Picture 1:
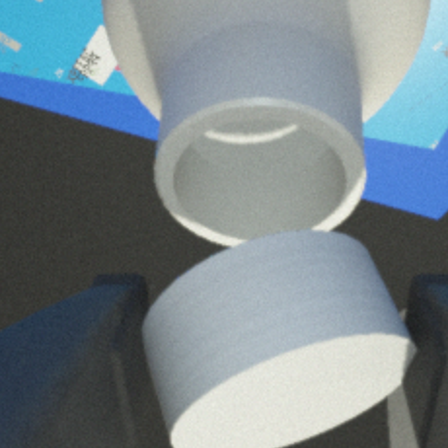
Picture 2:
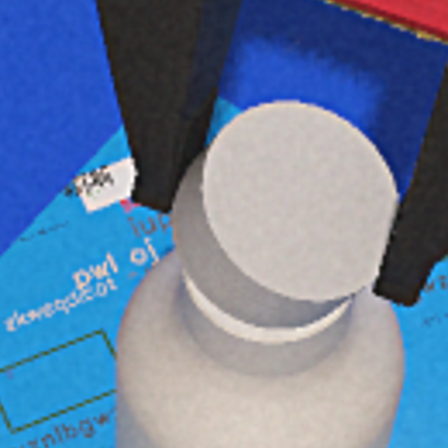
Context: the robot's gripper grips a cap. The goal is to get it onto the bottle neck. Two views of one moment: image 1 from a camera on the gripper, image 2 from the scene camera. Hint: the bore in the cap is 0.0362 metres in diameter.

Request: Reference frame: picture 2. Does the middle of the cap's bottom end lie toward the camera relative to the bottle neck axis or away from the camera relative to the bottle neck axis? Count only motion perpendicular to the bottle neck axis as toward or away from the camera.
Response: Toward
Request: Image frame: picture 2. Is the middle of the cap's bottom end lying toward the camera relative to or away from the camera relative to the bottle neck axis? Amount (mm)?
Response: Toward, 5.2 mm
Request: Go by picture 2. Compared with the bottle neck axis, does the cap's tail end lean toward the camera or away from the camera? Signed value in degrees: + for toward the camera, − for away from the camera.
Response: 6
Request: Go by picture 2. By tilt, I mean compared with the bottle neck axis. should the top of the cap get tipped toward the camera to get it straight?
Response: no
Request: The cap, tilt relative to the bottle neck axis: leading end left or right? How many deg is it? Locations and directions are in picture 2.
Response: Left, 19°
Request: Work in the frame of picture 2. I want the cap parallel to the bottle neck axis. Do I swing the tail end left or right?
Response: Left
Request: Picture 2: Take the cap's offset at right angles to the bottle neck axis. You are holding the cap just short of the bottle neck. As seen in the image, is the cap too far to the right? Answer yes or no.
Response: No
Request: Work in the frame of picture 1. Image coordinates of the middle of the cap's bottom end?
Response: [257, 310]
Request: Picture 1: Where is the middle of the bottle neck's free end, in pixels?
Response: [259, 188]
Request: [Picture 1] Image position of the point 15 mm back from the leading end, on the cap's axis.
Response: [289, 390]
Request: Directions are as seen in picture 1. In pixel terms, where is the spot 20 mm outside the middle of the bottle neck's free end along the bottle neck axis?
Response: [256, 289]
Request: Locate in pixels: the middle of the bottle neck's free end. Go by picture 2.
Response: [270, 262]
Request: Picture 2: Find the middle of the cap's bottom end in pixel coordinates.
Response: [267, 232]
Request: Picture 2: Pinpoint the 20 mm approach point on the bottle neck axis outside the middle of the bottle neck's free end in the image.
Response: [276, 212]
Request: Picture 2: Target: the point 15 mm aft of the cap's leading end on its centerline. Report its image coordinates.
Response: [297, 204]
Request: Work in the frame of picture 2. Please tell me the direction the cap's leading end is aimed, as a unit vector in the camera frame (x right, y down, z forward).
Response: [-0.31, 0.36, 0.88]
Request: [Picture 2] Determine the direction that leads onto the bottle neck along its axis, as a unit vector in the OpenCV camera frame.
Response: [0.01, 0.51, 0.86]
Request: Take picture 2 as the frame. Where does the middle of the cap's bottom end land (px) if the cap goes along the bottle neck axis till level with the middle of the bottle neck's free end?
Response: [261, 284]
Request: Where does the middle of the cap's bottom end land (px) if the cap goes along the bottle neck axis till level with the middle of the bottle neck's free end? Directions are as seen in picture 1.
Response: [260, 209]
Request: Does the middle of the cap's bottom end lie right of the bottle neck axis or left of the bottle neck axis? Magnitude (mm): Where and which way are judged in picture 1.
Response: Right, 0.4 mm
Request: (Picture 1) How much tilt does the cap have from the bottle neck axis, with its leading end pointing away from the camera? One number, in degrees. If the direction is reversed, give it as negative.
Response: 1
